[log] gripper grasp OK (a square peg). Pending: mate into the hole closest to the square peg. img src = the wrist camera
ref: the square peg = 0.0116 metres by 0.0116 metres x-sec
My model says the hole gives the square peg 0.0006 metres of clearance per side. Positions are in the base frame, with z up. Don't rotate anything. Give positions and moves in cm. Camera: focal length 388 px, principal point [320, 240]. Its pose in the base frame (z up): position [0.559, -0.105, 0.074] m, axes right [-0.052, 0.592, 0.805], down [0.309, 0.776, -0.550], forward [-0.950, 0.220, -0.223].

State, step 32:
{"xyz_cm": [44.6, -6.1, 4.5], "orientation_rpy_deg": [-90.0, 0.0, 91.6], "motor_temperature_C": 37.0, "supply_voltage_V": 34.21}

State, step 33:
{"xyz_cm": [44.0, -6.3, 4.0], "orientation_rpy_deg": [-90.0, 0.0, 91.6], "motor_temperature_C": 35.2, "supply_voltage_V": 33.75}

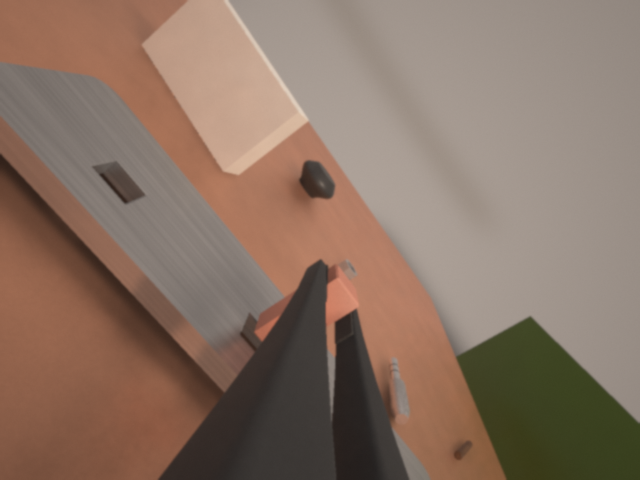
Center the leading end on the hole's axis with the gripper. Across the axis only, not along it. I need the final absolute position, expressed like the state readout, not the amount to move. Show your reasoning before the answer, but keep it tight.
Now at [44.0, -6.3, 4.0]
Move by [0.2, -0.2, 0.0]
x: 44.0 + 0.2 = 44.2
y: -6.3 - 0.2 = -6.5
z: 4.0 + 0.0 = 4.0
=> [44.2, -6.5, 4.0]
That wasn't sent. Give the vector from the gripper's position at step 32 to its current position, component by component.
[-0.6, -0.2, -0.5]
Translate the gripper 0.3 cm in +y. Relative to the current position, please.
[0.0, 0.3, 0.0]
